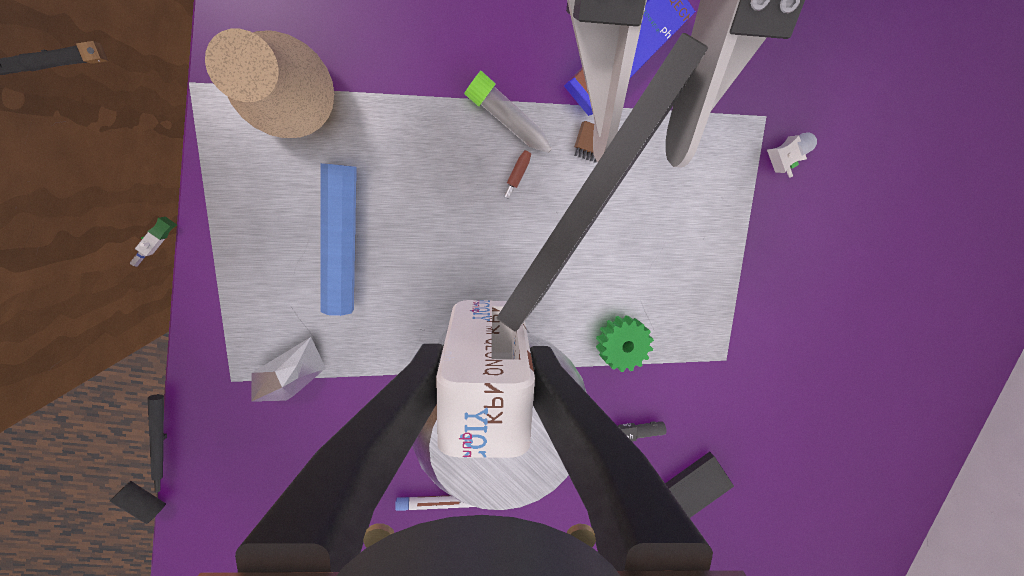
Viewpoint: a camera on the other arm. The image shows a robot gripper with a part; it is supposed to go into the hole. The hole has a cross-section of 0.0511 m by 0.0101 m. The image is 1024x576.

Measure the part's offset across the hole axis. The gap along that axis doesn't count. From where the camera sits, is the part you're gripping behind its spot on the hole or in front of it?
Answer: In front
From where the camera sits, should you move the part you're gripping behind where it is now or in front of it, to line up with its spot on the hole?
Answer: Behind
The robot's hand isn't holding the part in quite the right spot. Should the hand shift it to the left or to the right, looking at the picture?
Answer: It should shift it to the left.
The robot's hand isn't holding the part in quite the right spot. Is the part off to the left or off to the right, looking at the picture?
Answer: It's off to the right.
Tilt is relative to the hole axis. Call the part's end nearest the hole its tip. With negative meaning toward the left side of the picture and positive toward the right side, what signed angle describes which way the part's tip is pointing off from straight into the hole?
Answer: -29.1°
